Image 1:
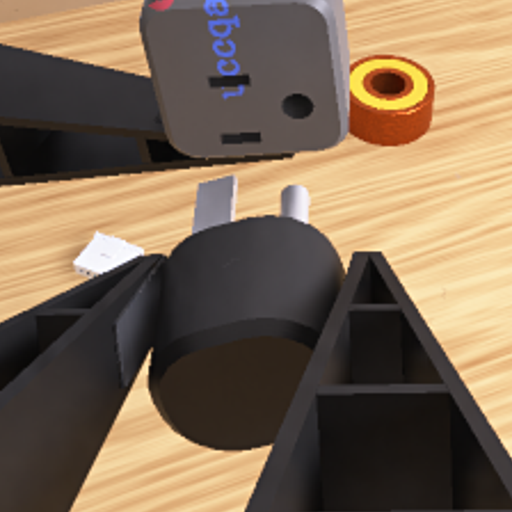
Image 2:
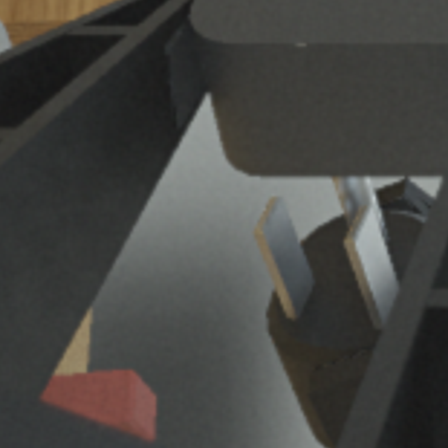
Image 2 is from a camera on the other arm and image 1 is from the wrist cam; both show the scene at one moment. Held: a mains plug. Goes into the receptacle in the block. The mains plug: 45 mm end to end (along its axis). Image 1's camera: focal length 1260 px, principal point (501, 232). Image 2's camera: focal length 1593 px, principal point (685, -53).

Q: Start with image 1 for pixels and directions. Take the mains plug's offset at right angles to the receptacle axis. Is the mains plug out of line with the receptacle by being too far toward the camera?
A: No
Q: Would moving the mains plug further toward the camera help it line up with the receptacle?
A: Yes
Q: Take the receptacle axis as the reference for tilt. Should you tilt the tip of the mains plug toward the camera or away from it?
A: toward
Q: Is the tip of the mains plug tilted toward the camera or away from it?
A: away
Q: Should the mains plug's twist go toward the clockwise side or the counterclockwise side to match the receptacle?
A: clockwise
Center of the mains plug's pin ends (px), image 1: (261, 202)
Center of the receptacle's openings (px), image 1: (264, 108)
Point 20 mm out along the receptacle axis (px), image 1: (257, 183)
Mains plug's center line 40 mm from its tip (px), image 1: (251, 369)
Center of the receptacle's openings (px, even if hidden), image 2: (342, 76)
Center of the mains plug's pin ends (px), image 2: (326, 187)
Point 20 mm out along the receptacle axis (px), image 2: (361, 188)
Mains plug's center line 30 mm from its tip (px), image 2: (375, 325)
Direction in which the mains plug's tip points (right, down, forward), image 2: [-0.09, -0.76, -0.64]
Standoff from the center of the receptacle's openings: 19.8 mm
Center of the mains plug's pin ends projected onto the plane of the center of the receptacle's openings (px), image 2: (304, 76)
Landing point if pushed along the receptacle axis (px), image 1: (268, 129)
